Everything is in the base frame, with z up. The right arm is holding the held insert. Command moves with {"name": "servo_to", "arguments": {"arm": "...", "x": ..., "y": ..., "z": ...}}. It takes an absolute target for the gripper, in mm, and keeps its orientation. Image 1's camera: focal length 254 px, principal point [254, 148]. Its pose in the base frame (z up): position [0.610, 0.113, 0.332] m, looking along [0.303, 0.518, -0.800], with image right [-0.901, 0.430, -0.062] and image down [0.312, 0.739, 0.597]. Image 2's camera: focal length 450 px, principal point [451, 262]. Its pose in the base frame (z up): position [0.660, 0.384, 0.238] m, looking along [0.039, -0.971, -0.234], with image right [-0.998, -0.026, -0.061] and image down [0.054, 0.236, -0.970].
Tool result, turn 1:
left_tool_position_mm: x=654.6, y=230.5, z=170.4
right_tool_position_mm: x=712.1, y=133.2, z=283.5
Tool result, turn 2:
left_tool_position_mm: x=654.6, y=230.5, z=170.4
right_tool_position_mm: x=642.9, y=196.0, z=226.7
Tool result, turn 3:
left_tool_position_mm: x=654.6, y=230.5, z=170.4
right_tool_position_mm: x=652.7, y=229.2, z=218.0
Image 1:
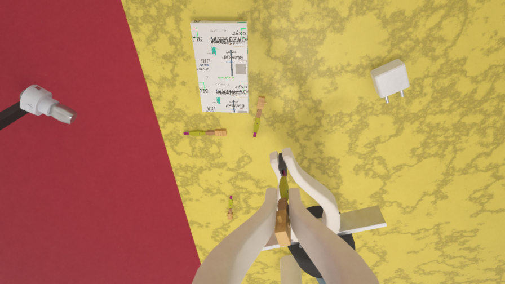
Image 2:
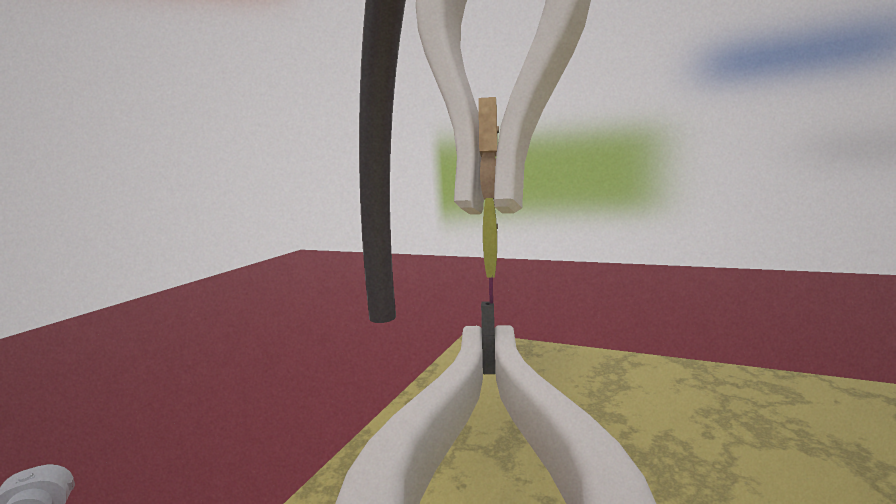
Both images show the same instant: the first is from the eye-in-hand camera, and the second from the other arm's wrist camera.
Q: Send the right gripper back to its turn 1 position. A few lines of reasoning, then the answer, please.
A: Now at x=652.7, y=229.2, z=218.0
Move by x=59.4, y=-96.0, z=65.5
x: 652.7 + 59.4 = 712.1
y: 229.2 - 96.0 = 133.2
z: 218.0 + 65.5 = 283.5
So: {"name": "servo_to", "arguments": {"arm": "right", "x": 712.1, "y": 133.2, "z": 283.5}}
